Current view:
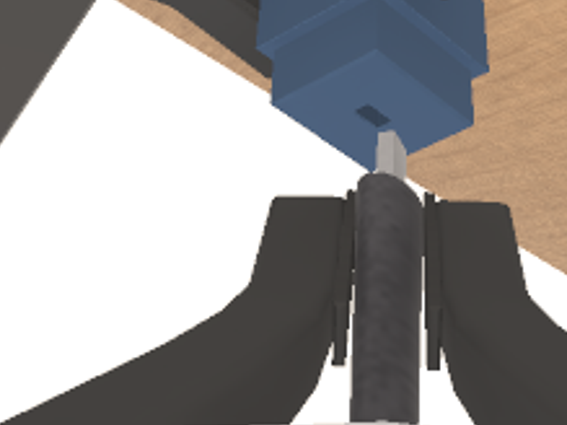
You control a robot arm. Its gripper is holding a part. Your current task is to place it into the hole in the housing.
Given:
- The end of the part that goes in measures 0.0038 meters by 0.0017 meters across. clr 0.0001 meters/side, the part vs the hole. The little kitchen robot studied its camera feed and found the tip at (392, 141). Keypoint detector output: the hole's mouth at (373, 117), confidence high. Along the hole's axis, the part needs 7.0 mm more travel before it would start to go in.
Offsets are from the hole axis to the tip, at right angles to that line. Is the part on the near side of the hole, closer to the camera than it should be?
Yes
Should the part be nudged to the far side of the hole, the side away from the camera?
Yes
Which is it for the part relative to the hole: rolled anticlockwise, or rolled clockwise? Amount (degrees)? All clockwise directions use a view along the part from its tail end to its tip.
Unclear from this view: probably between 46 degrees clockwise and 16 degrees clockwise. A closer look or another angle would help.
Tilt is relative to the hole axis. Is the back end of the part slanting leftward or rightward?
It slants leftward.
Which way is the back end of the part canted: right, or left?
It's canted left.
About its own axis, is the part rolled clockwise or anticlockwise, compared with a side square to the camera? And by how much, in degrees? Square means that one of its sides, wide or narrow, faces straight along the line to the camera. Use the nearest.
Unclear from this view: probably between 15 degrees anticlockwise and 45 degrees anticlockwise. I'd look again from closer, or from another side.
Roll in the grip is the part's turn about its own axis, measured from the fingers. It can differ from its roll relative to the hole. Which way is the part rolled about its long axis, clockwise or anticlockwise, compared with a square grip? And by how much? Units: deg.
Hard to tell from this view: probably between 3 degrees anticlockwise and 33 degrees anticlockwise. A closer look or another angle would help.
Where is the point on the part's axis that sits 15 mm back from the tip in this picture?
(388, 284)
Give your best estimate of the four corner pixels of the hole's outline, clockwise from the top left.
(354, 112), (368, 105), (391, 122), (377, 129)
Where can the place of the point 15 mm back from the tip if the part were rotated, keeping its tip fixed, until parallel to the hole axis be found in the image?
(392, 282)
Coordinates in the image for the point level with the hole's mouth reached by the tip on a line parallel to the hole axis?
(391, 84)
